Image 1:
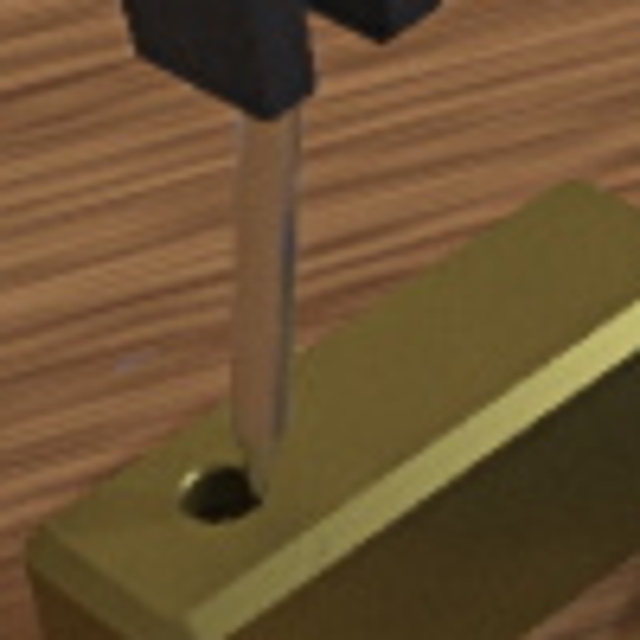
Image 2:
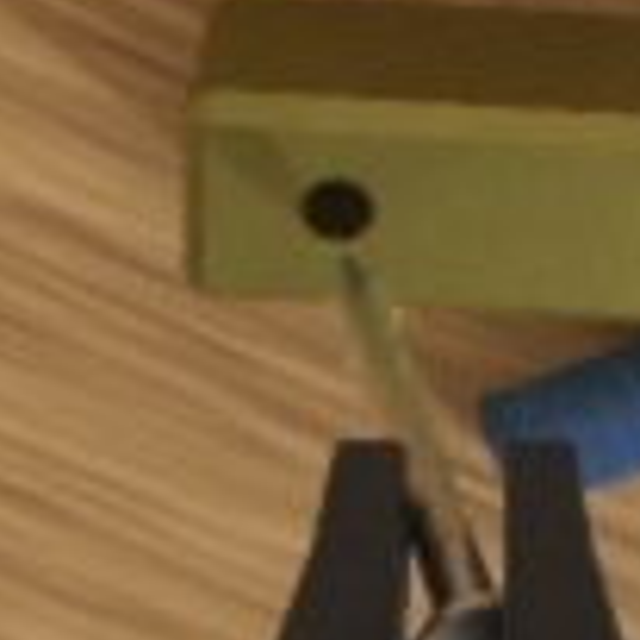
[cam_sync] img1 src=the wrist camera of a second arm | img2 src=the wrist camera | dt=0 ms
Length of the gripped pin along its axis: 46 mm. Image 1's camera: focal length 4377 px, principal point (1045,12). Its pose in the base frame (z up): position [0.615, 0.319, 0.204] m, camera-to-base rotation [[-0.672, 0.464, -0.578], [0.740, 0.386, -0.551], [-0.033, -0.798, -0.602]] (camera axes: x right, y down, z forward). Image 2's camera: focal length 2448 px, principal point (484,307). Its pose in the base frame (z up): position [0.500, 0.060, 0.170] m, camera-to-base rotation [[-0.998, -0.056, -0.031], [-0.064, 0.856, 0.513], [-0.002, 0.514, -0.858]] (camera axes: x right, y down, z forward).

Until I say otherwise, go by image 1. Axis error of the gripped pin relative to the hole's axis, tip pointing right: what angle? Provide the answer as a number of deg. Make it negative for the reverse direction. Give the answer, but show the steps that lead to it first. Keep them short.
Tip at (257,493)
20 mm back along its center line: (266,213)
If it were straight, that would be at (209,245)
The difference has a component of 62.1 px right
At about 17.19 px/mm, that's 62.1 / 17.19 = 3.6 mm
Its back end leans asin(3.6 / 20) = 10° that way, so its tip points left
Answer: -10

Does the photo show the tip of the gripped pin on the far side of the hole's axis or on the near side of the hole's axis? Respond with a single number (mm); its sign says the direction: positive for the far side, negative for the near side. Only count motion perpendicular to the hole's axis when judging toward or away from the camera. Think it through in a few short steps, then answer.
Image 1: tip at (257,493), hole at (222,491)
Image 2: tip at (343,256), hole at (336,213)
Let g be the gap along the axis, d the offset away from image 1's camera, and s the offset to the right in image 1
s ≈ 2.0 mm
In image 1 it looks -0.6 mm out along the axis: 0.74 g + 0.67 d = -0.6
In image 2 it looks 2.9 mm out along the axis: 0.48 g - 0.77 d + 0.42 s = 2.9
Solving: g = 1.0 mm, d = -2.0 mm
Answer: -2.0

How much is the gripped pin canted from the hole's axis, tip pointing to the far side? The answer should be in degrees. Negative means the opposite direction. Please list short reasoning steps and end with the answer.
If it were straight, the gripped pin would be seen about 48° from end-on
It's seen about 56° from end-on
Its back end leans 56 - 48 = 8° to the far side, so its tip points to the near side
Answer: -8
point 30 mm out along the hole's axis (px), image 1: (147,112)
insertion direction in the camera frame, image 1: [0.03, 0.80, 0.60]
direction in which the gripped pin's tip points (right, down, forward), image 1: [-0.11, 0.88, 0.45]
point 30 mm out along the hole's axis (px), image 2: (309,456)
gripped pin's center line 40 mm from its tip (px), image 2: (463,601)
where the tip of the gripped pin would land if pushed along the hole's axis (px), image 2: (344,248)
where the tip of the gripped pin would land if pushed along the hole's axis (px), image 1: (259,506)
